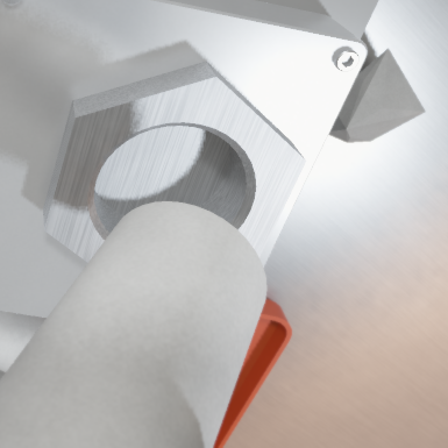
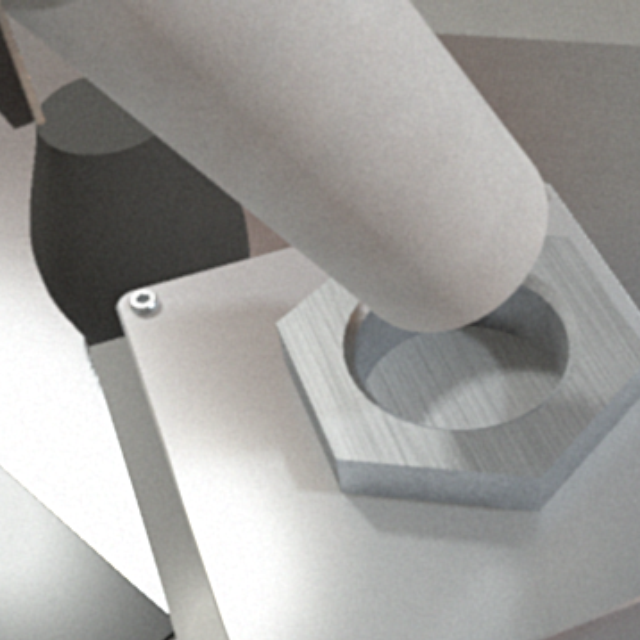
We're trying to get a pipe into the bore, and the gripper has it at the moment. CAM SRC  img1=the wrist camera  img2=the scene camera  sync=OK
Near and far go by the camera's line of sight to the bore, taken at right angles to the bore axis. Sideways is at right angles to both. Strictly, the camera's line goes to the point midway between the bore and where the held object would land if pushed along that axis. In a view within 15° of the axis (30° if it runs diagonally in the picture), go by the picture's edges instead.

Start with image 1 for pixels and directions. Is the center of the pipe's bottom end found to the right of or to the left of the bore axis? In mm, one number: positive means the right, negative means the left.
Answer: -3
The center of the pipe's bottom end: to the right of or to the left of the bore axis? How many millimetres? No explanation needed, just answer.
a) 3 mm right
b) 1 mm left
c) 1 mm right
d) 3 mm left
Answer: d
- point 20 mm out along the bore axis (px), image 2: (459, 261)
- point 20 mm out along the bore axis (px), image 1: (187, 242)
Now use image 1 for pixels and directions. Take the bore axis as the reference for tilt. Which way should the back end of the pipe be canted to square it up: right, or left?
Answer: It should be canted right.
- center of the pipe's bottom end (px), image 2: (447, 232)
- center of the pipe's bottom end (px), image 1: (183, 271)
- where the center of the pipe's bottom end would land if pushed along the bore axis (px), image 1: (159, 200)
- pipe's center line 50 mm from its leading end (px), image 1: (94, 434)
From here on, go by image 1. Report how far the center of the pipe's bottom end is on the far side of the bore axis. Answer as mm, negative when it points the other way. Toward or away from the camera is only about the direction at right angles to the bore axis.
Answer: 0
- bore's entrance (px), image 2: (461, 339)
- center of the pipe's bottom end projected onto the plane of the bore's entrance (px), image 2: (452, 349)
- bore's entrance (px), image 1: (171, 196)
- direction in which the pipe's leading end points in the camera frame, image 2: [0.40, 0.32, 0.86]
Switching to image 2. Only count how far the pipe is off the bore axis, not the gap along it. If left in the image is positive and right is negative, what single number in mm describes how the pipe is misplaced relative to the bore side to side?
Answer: +2 mm
